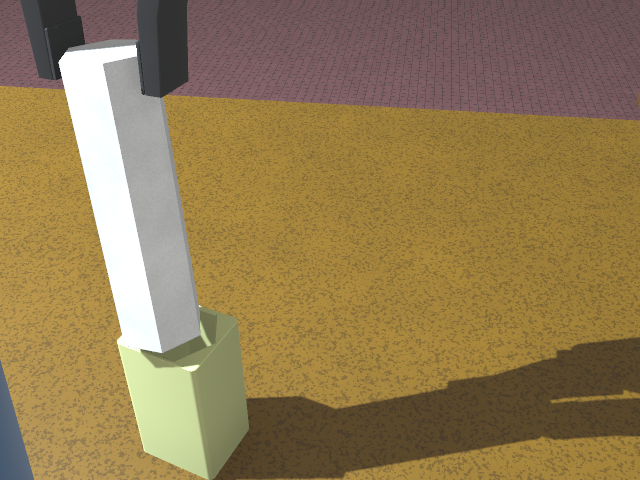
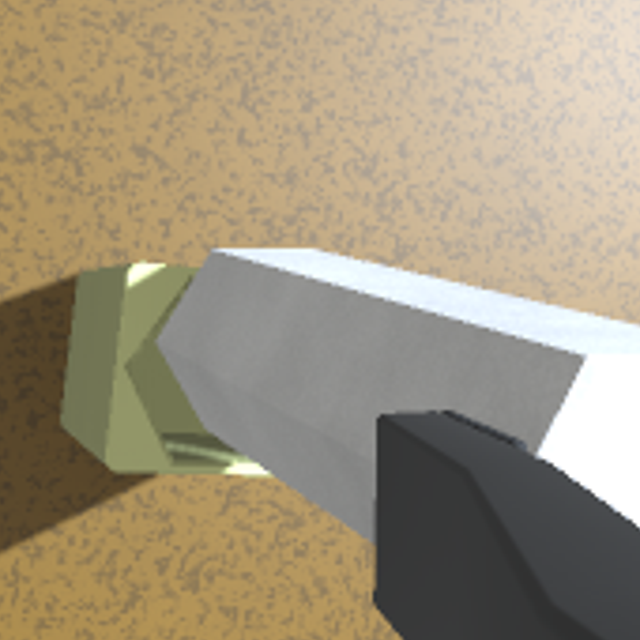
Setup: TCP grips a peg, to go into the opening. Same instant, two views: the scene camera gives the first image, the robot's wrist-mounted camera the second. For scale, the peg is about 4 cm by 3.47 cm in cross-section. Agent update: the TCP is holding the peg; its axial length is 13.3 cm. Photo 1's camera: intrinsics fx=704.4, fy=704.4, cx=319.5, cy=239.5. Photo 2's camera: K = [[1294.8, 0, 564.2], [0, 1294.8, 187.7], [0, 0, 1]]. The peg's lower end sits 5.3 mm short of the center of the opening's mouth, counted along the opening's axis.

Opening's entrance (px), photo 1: [178, 330]
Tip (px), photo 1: [163, 330]
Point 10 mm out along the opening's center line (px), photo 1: [175, 314]
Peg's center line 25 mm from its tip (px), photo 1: [155, 285]
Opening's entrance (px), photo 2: [236, 372]
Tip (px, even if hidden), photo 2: [257, 336]
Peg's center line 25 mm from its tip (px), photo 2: [303, 356]
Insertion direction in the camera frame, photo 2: [-0.45, 0.07, 0.89]
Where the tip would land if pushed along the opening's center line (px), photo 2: [250, 335]
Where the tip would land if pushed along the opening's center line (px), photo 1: [165, 338]
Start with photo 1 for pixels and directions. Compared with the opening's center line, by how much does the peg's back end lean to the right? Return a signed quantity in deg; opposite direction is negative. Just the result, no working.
0
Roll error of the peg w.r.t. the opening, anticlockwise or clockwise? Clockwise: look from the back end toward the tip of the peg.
Anticlockwise
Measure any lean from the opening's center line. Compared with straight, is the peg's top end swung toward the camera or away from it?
The top end is swung away from the camera.
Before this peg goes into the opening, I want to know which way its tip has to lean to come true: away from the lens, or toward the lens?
Away from the lens
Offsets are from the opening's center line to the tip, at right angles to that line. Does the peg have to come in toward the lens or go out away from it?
out
